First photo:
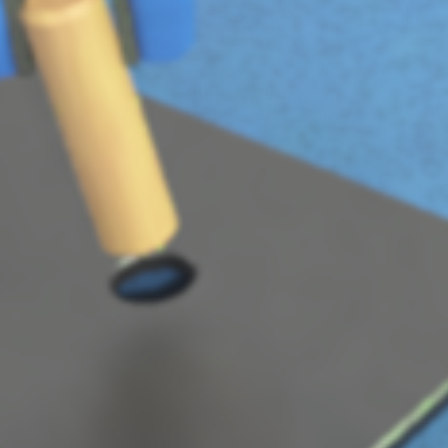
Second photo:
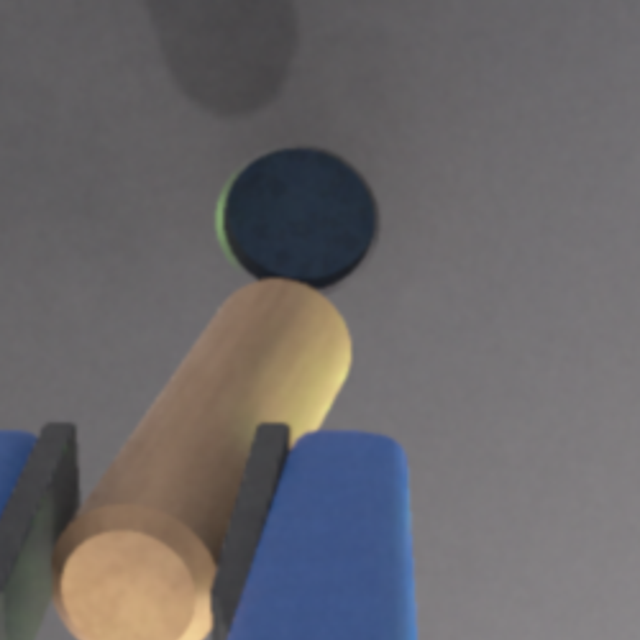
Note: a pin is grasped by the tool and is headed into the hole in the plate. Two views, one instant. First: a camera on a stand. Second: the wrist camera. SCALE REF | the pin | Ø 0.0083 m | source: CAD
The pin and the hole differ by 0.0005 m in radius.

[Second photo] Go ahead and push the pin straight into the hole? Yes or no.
No. Tilt the pin's back end 7° right and 2° to the near side, pivoting on its tip. Shift the pin 1.2 mm left and 4.1 mm to the near side. Then push it straight in.
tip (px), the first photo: (140, 237)
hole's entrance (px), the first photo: (153, 276)
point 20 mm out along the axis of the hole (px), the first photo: (128, 132)
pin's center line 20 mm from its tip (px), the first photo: (90, 90)
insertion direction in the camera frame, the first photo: [-0.02, 0.85, 0.53]
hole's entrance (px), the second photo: (298, 222)
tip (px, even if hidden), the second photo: (284, 340)
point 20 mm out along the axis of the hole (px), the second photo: (261, 343)
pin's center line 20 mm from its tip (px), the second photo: (195, 485)
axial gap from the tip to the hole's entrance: 8.8 mm
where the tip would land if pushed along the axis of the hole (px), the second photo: (299, 287)
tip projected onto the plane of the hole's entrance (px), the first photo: (151, 300)
